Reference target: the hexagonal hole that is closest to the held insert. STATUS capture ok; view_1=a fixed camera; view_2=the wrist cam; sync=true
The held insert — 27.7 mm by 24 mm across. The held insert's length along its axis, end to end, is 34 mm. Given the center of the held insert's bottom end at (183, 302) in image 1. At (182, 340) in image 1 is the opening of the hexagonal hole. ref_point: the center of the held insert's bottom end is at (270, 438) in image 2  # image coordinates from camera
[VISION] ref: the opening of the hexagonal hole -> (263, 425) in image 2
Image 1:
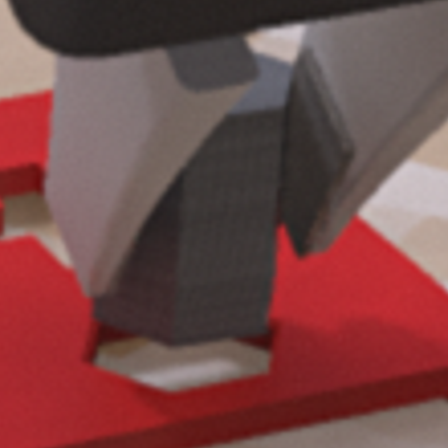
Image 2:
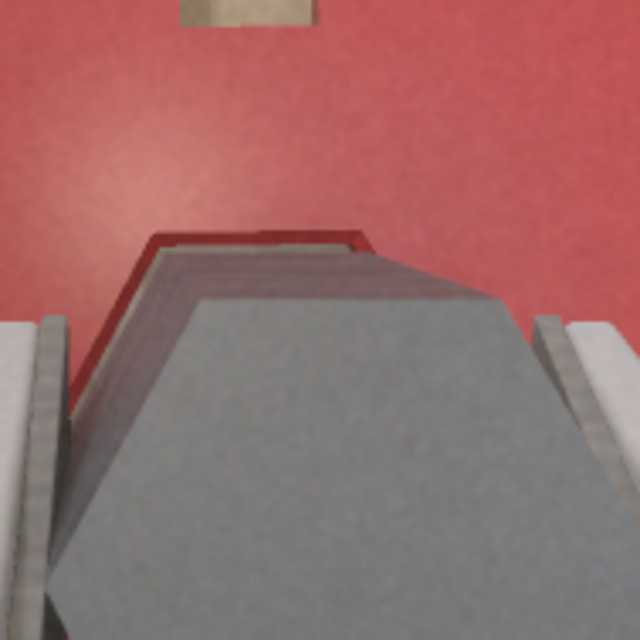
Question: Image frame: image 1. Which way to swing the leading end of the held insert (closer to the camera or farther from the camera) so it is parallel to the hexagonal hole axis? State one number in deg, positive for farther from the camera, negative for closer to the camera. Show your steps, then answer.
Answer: If it were straight, the held insert would be seen about 64° from end-on
It's seen about 63° from end-on
Its rear end leans 64 - 63 = 1° closer to the camera, so its leading end points farther from the camera
Final answer: -1
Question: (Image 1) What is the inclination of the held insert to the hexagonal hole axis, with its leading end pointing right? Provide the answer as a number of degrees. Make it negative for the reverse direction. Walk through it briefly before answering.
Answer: Leading end at (183, 302)
20 mm back along its center line: (192, 171)
If it were straight, that would be at (185, 170)
The difference has a component of 6.5 px right
At about 7.44 px/mm, that's 6.5 / 7.44 = 0.9 mm
Its rear end leans asin(0.9 / 20) = 3° that way, so its leading end points left
Final answer: -3
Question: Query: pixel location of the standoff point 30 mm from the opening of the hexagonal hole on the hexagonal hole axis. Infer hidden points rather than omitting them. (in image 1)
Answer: (186, 142)
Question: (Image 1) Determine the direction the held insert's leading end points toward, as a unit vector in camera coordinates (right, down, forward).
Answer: [0.02, 0.85, 0.53]
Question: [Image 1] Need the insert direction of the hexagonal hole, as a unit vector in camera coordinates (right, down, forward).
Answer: [0.06, 0.86, 0.51]
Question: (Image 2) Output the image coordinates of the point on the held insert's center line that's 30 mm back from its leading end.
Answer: (345, 560)
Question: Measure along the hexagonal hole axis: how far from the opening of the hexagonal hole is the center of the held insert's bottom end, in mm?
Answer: 5.9 mm
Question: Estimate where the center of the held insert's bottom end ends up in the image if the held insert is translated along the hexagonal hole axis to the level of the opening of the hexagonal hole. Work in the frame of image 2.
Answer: (263, 425)
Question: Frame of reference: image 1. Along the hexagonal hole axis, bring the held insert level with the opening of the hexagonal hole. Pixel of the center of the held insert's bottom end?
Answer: (182, 340)
